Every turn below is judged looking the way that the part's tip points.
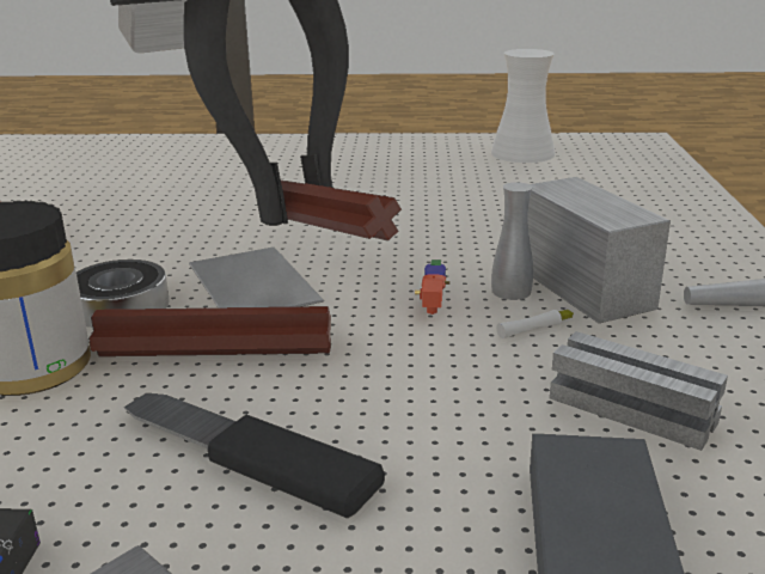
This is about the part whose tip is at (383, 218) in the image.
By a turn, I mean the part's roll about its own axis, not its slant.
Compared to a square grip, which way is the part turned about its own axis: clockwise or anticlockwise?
Clockwise
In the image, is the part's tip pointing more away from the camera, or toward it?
Toward
